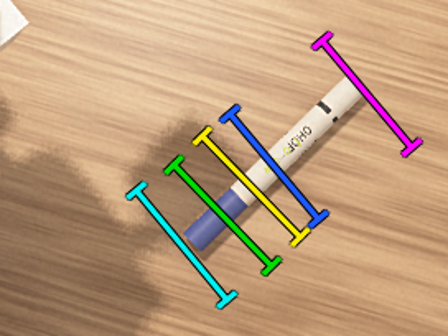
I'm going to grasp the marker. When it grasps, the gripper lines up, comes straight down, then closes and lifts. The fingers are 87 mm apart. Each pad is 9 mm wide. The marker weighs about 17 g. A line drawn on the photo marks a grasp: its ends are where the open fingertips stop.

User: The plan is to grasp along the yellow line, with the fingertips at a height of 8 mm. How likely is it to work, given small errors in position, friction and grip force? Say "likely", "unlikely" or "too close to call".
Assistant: likely
